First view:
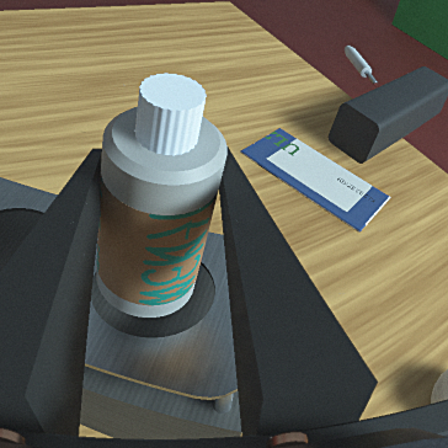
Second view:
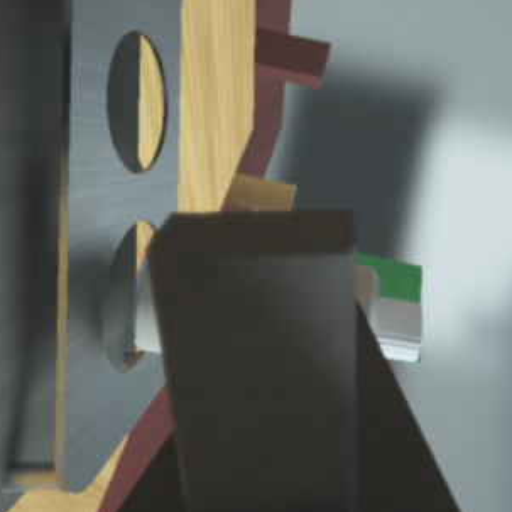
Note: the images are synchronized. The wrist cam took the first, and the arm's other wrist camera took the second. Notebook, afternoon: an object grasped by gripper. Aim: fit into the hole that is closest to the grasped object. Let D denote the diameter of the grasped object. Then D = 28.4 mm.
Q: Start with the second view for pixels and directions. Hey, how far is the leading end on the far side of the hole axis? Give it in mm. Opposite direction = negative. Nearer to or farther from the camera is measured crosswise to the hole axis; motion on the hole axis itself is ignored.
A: -2
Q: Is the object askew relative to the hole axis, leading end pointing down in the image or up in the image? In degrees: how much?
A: up, 8°
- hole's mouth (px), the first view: x=152, y=288
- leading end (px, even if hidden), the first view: x=145, y=281
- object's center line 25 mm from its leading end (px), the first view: x=152, y=227
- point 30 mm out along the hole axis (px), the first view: x=148, y=218
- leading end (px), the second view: x=155, y=289
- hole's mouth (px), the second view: x=138, y=292
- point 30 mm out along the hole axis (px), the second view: x=252, y=293
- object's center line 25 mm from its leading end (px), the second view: x=250, y=305
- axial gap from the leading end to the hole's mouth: 5 mm
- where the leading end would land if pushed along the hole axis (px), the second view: x=134, y=289
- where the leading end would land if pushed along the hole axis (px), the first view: x=145, y=291
